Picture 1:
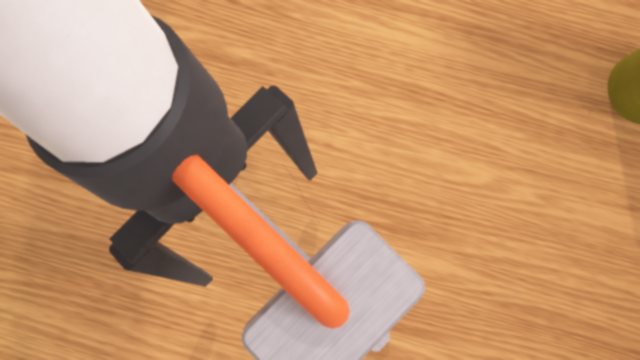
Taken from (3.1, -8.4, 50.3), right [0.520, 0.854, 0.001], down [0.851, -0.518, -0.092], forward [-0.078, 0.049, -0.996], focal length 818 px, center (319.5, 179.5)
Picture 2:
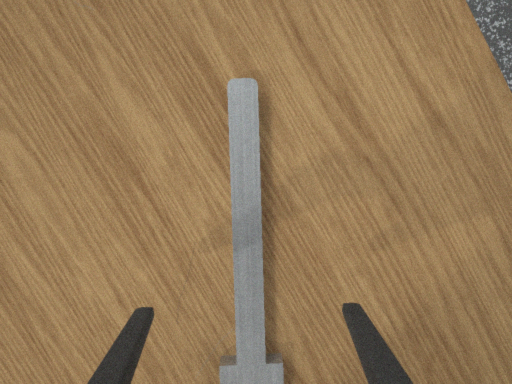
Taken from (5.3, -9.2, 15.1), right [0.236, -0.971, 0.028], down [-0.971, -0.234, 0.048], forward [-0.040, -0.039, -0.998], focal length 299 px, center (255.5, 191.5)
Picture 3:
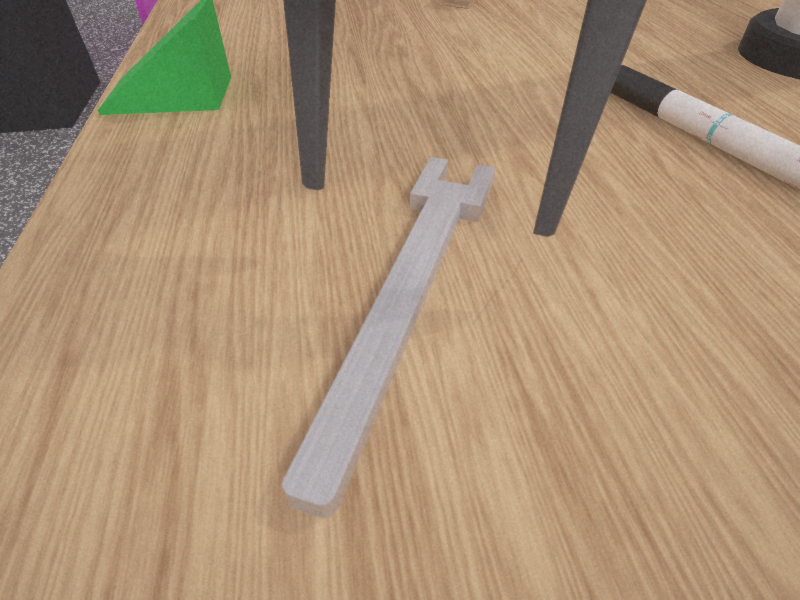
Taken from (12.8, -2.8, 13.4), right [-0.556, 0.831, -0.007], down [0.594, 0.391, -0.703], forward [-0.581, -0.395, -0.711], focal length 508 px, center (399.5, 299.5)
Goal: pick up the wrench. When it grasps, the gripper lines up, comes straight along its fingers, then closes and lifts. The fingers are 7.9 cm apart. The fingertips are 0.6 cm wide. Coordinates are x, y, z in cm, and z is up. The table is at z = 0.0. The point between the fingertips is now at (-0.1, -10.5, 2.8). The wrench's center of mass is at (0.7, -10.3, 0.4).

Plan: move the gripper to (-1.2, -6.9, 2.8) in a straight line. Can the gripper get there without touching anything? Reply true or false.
true
